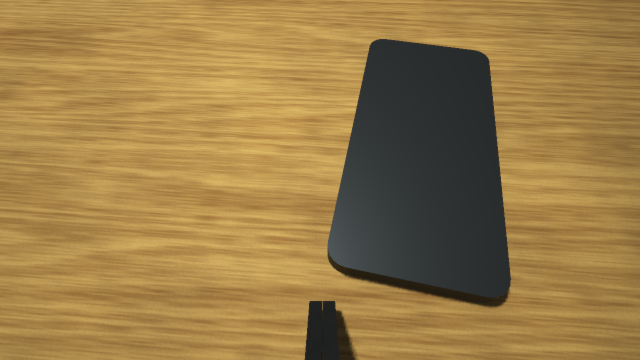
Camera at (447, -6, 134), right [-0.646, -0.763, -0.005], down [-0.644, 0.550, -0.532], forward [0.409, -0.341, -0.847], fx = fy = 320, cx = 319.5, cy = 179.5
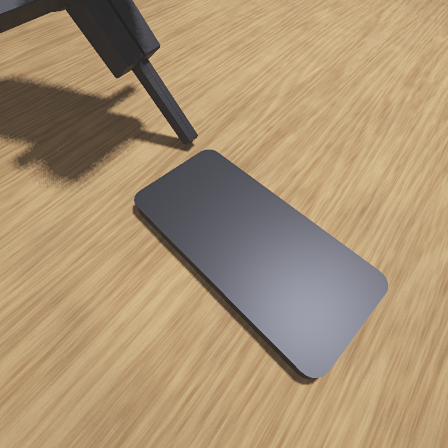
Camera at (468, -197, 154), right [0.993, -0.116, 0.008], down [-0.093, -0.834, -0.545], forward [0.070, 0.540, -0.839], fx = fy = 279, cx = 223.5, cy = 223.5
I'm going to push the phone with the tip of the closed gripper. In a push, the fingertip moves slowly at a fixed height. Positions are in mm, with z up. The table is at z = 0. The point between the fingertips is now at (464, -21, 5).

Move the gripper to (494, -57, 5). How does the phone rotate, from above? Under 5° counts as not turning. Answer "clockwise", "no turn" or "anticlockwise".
clockwise
